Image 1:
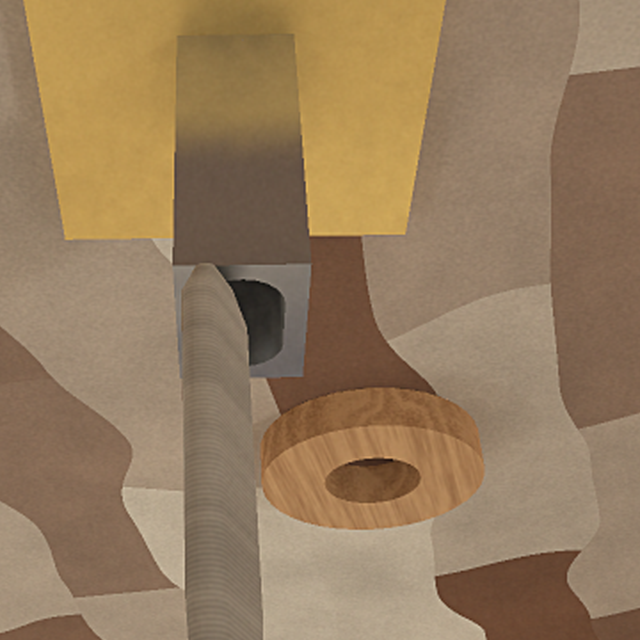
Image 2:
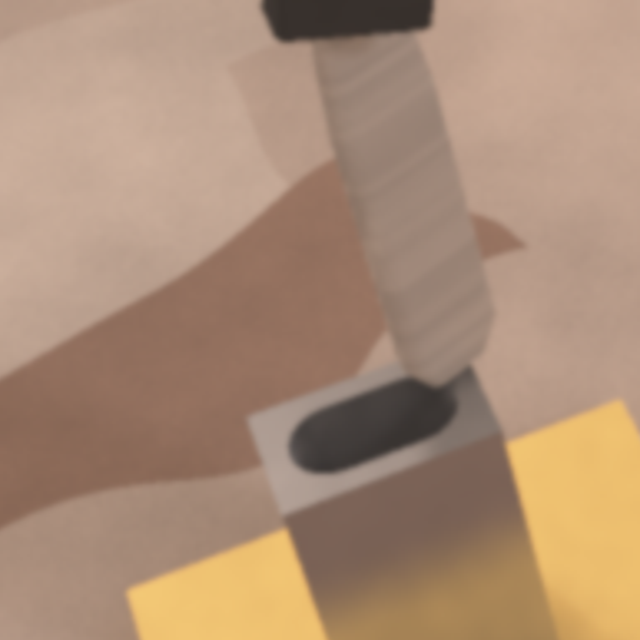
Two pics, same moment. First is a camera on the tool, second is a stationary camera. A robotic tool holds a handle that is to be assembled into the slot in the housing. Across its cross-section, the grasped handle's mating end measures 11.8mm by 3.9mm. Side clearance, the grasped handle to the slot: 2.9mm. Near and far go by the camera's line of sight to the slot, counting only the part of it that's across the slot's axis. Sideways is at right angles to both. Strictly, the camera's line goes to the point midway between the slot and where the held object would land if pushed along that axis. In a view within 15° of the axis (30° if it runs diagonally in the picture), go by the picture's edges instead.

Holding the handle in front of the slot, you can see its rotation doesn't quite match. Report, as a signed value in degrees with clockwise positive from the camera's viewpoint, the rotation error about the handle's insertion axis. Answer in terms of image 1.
-22 degrees
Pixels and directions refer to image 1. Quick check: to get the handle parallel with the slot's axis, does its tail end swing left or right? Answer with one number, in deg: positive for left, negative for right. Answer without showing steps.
1
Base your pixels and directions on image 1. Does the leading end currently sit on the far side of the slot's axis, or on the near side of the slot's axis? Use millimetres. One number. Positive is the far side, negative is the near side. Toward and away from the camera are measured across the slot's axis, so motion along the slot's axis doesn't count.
-9.9
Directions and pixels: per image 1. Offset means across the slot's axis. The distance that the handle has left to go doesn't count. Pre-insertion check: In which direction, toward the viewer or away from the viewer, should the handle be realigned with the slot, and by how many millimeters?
Away from the viewer, 9.9 mm
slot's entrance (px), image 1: (241, 325)
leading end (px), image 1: (213, 280)
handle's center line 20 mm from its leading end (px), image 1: (219, 446)
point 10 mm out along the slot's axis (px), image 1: (243, 400)
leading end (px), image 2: (455, 364)
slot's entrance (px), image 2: (373, 423)
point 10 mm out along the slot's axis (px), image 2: (352, 355)
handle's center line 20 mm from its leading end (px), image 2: (416, 227)
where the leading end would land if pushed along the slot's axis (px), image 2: (457, 370)
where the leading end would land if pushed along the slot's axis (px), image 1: (213, 274)
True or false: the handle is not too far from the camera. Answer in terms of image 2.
False
